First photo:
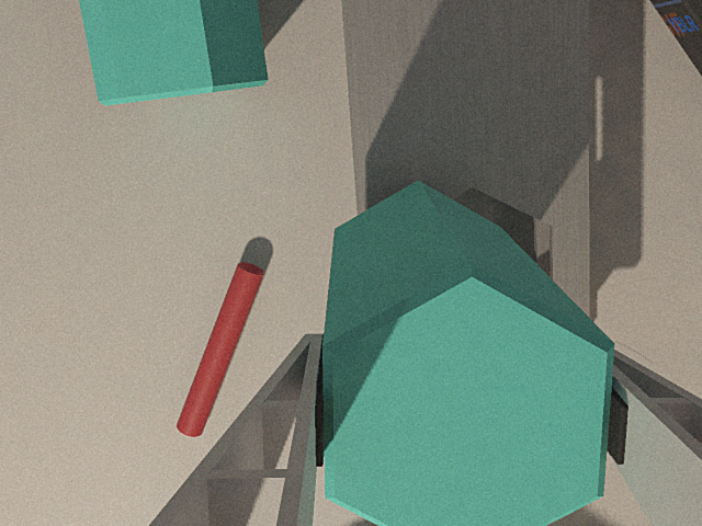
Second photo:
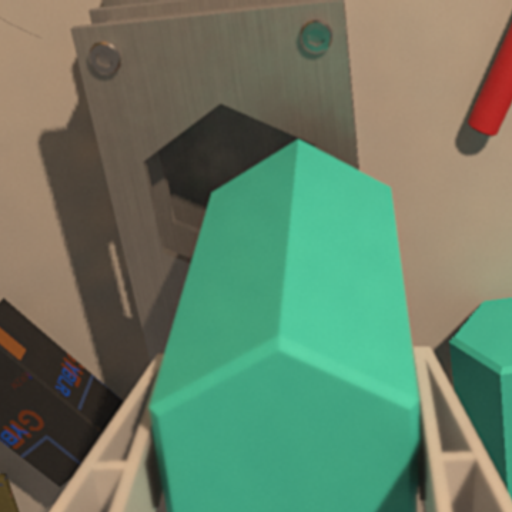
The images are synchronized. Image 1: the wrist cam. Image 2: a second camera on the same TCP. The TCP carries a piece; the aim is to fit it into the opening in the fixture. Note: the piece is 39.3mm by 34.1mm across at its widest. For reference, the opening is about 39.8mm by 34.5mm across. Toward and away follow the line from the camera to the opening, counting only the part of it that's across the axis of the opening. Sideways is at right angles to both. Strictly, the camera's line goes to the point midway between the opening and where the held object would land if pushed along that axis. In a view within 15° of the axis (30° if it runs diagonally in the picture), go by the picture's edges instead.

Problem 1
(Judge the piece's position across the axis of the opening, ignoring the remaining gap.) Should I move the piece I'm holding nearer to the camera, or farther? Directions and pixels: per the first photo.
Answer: I should move it farther.
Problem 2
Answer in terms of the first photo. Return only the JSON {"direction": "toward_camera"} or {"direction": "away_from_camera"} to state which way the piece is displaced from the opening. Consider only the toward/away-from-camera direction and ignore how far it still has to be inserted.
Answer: {"direction": "toward_camera"}
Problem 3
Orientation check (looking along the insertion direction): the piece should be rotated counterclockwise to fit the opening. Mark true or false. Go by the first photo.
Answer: True
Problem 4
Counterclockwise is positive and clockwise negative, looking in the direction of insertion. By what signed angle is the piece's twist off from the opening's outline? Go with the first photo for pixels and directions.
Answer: -4°
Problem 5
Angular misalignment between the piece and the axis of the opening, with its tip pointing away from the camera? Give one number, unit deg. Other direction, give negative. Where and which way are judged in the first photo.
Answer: 0
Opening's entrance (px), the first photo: x=475, y=275
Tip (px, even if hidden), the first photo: x=416, y=273
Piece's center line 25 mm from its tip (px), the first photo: x=428, y=307
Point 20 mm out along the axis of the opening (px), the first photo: x=490, y=300
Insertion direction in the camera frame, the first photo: [0.00, -0.23, 0.97]
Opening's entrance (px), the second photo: x=236, y=200
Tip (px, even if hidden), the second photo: x=304, y=235
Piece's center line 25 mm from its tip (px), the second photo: x=300, y=294
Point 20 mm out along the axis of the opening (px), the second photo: x=227, y=241
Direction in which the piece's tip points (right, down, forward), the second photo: [0.00, -0.54, 0.84]
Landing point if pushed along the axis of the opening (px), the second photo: x=305, y=214
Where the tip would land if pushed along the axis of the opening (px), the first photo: x=412, y=261
